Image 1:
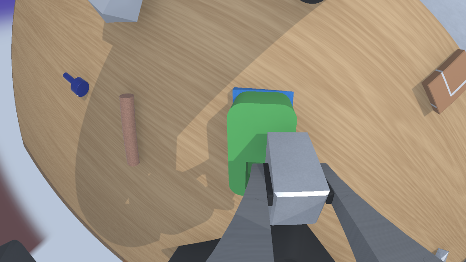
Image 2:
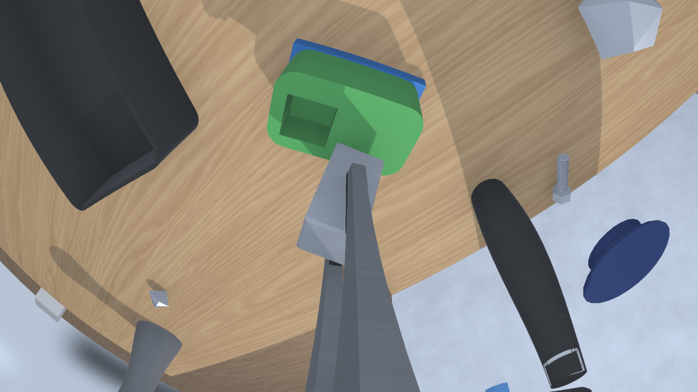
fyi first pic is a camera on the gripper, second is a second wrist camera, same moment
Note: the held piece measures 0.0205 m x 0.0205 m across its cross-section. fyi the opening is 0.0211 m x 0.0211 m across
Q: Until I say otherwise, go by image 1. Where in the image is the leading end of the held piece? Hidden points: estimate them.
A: (285, 147)
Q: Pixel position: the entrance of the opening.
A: (262, 177)
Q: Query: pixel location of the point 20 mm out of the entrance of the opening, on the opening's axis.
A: (261, 199)
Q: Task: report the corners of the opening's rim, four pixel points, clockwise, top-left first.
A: (245, 161), (281, 163), (277, 190), (245, 189)
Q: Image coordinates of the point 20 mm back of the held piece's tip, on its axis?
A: (290, 173)
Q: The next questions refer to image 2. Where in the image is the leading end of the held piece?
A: (354, 166)
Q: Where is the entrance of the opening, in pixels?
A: (307, 121)
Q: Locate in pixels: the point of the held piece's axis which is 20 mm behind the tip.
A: (342, 200)
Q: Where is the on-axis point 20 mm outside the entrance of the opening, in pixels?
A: (296, 150)
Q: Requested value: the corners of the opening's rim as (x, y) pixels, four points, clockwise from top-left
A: (287, 93), (337, 108), (324, 147), (279, 134)
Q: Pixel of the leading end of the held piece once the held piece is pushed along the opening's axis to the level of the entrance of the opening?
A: (355, 157)
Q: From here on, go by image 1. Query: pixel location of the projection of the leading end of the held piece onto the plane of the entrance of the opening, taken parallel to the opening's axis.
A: (284, 142)
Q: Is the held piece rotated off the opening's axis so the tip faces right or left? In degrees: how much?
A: left, 3 deg
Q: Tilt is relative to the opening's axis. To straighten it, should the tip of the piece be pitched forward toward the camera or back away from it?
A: The tip should be pitched back away from the camera.
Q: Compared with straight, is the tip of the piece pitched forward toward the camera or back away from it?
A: The tip is pitched forward toward the camera.
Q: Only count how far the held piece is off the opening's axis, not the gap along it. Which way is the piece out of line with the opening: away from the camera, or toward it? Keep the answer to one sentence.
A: It is out of line toward the camera.
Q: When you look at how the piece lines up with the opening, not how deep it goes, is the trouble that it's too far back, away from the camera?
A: No
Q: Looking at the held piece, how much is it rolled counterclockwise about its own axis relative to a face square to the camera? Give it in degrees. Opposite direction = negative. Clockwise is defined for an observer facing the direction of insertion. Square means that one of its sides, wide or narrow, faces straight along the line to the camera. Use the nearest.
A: -17
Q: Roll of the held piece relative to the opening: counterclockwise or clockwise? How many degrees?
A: 0 deg
